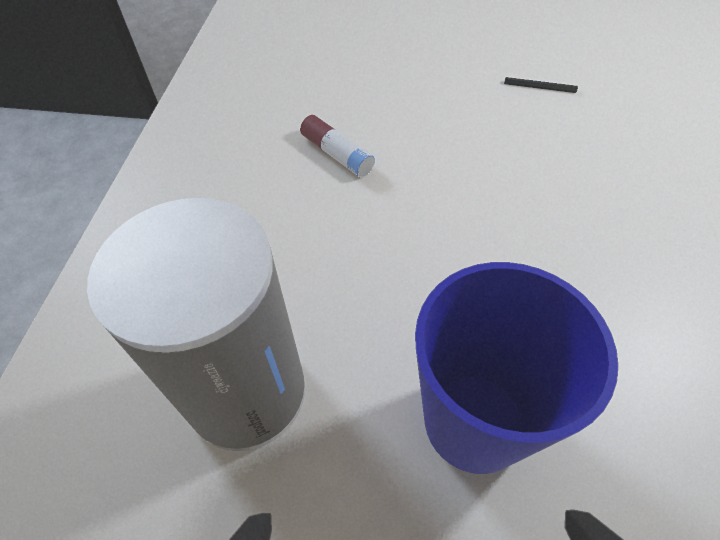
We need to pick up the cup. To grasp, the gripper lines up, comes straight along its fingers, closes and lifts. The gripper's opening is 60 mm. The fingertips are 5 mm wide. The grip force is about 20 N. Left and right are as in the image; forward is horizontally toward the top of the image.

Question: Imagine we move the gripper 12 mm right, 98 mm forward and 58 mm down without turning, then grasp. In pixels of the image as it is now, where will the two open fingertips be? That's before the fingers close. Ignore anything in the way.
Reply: [347, 280] and [495, 278]

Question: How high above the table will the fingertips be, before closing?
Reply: 100 mm

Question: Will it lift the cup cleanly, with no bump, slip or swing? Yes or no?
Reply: No

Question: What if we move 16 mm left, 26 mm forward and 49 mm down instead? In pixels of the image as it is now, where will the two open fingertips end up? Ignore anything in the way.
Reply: [254, 456] and [446, 453]

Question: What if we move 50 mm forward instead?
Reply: [290, 310] and [520, 307]
